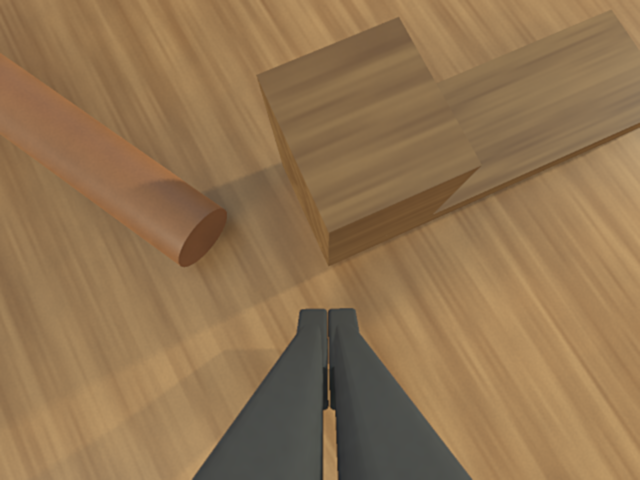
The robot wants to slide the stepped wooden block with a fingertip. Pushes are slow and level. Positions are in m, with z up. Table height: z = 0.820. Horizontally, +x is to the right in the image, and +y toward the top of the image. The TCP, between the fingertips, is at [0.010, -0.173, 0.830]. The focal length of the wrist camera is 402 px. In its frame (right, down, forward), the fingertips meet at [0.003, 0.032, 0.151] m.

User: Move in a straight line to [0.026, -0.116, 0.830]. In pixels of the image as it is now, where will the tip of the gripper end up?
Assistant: [366, 179]

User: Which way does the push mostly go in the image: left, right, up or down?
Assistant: up

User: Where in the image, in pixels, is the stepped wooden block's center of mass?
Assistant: [425, 144]

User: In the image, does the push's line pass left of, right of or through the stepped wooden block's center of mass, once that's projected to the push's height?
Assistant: Left of it

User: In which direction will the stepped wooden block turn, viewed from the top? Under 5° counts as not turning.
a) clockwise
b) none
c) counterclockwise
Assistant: a

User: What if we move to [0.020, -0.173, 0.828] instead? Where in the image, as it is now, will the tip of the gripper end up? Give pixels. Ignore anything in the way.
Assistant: [353, 326]

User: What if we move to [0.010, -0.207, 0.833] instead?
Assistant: [328, 425]

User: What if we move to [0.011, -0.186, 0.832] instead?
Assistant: [328, 361]
